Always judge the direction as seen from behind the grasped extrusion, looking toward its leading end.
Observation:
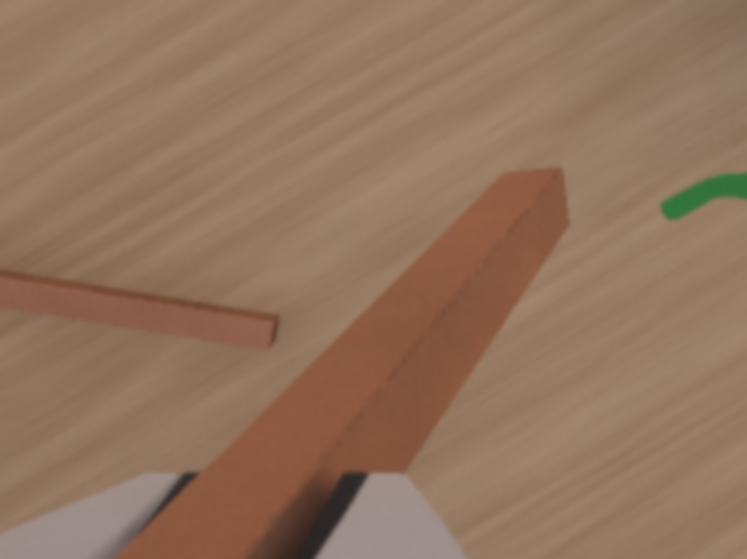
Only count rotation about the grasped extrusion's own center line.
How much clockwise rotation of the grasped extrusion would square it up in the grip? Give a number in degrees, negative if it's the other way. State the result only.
+6
